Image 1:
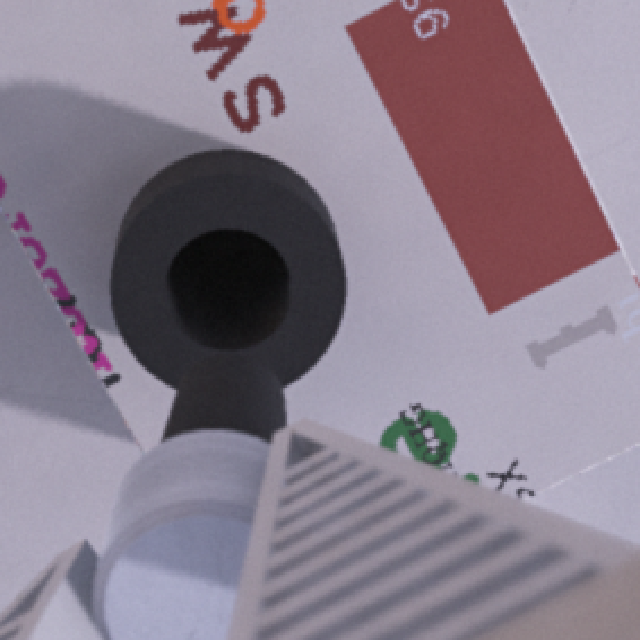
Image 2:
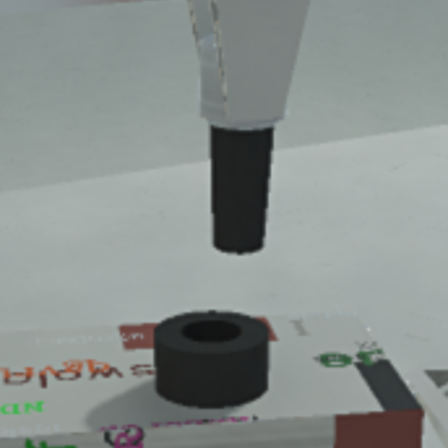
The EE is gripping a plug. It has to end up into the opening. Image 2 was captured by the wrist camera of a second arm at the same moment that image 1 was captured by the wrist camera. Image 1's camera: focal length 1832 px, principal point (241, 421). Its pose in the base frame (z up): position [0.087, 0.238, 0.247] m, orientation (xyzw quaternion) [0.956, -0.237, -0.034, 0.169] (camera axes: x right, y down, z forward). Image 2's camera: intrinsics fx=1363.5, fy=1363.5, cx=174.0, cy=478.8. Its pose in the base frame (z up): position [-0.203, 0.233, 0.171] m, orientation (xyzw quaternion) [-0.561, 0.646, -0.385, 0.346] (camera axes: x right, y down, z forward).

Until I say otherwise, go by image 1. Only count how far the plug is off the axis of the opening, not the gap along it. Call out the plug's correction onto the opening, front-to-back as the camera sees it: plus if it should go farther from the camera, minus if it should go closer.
-5.8 mm

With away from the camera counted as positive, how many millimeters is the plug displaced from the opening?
5.8 mm

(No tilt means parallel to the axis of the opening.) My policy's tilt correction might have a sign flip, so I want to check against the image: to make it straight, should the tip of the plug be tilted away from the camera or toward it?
The tip should be tilted away from the camera.

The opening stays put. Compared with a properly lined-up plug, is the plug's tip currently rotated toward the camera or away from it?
The tip is rotated 2° toward the camera.
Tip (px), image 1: (230, 405)
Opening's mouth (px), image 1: (228, 290)
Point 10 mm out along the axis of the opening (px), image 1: (229, 317)
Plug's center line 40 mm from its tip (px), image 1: (208, 602)
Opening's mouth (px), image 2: (211, 331)
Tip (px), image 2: (238, 244)
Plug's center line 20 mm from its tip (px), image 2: (241, 148)
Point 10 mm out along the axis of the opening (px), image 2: (211, 286)
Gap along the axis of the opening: 19.5 mm
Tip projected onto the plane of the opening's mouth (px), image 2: (237, 334)
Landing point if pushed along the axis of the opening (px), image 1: (228, 343)

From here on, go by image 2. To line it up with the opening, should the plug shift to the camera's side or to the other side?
the other side
